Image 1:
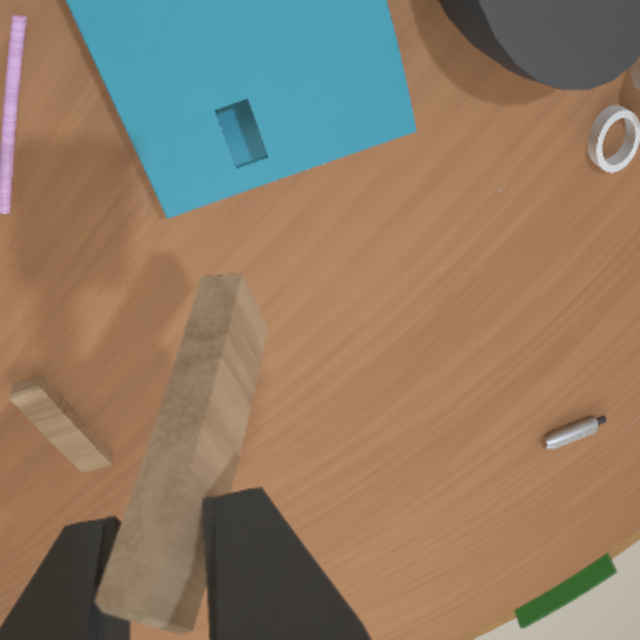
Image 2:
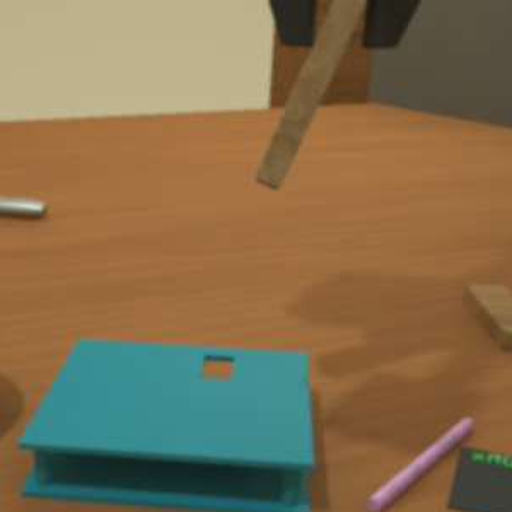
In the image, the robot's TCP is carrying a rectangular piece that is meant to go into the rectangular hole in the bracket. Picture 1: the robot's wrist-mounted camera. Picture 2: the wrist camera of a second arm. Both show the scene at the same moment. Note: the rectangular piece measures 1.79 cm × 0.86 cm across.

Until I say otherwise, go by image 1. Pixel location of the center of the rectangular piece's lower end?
(237, 299)
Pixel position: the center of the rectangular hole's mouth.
(242, 134)
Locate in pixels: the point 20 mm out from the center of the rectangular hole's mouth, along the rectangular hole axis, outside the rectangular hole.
(252, 160)
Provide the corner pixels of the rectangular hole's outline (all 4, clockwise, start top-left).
(213, 110), (247, 98), (268, 157), (236, 168)
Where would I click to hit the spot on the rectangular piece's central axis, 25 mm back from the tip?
(209, 407)
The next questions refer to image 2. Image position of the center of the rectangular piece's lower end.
(265, 185)
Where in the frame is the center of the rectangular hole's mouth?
(217, 366)
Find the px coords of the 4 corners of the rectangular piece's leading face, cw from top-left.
(256, 180), (273, 187), (275, 190), (257, 182)
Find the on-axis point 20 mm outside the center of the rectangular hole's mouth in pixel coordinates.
(220, 311)
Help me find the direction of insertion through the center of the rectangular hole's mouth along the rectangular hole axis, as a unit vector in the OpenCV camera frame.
[-0.01, 0.90, 0.43]
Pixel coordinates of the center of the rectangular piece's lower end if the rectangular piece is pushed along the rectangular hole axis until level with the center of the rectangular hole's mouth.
(254, 358)
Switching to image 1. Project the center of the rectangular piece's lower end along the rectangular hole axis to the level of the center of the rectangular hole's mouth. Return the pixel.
(214, 176)
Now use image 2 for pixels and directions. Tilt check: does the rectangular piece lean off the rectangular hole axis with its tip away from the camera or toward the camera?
Toward
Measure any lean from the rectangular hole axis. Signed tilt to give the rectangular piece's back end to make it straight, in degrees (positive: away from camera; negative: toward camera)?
-8.9°
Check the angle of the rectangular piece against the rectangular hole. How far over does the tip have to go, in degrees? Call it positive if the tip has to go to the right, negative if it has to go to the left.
+21.5°
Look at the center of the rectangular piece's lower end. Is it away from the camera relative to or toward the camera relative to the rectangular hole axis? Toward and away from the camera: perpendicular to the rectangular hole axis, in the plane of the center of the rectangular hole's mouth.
Away
